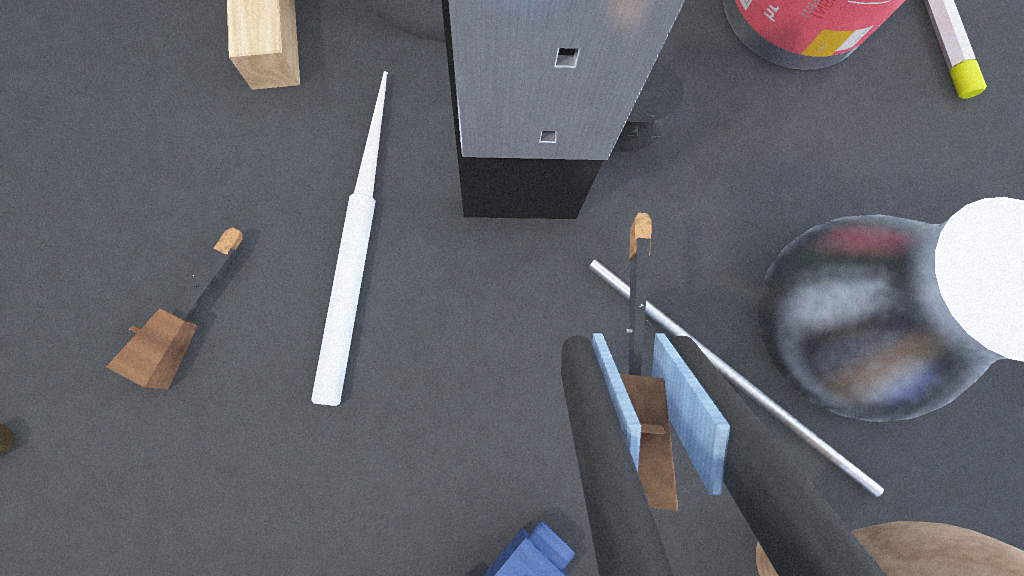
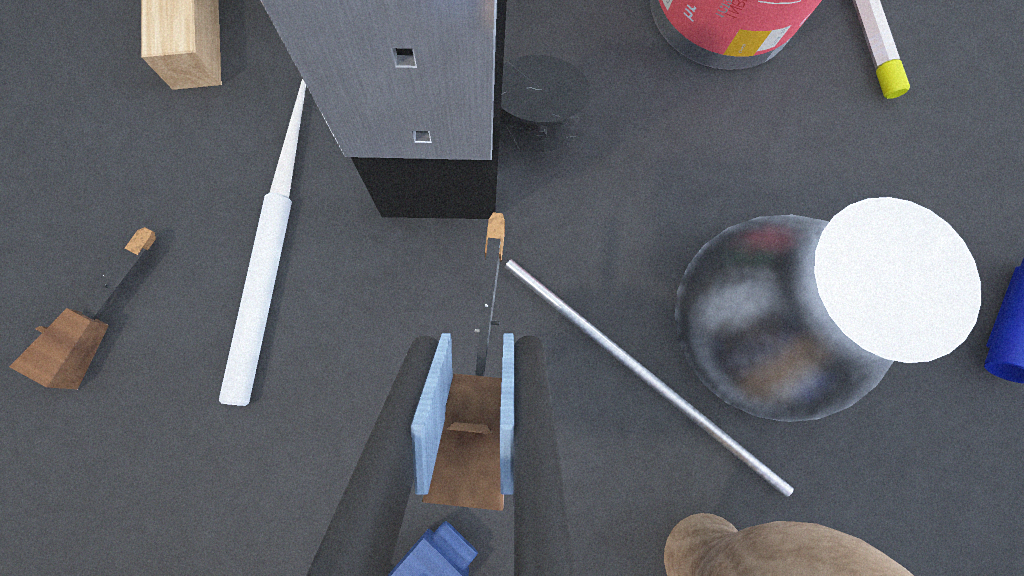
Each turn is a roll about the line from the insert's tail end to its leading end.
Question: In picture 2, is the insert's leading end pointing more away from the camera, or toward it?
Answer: away
